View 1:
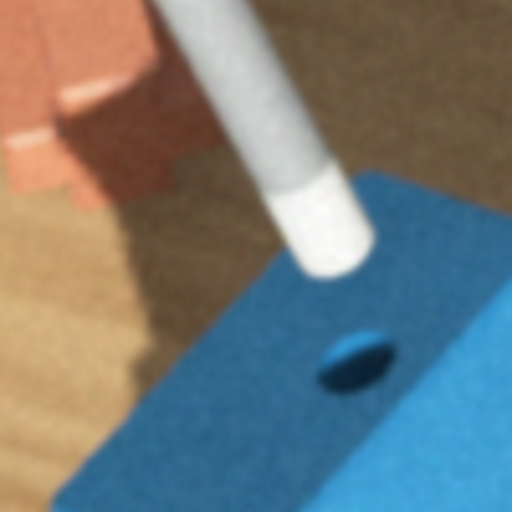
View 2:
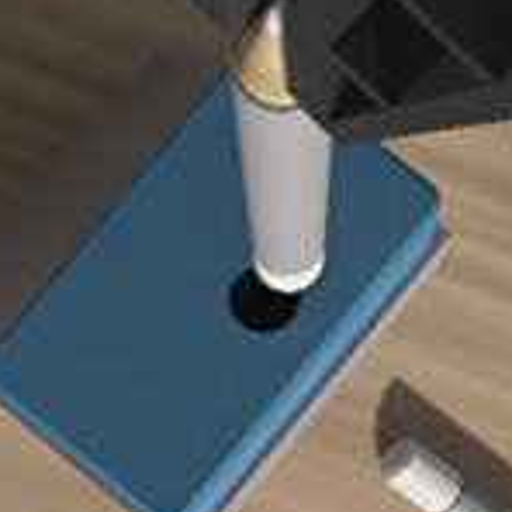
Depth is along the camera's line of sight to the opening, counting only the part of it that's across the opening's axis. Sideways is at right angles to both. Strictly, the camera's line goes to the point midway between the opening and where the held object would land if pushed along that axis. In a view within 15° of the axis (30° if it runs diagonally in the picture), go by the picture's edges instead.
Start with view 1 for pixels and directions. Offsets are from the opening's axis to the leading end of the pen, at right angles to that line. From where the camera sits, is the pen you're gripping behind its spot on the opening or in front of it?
Behind
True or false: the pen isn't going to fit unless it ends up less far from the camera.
True
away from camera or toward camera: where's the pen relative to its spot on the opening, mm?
away from camera, 2 mm
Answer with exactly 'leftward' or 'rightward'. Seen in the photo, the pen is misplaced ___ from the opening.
rightward
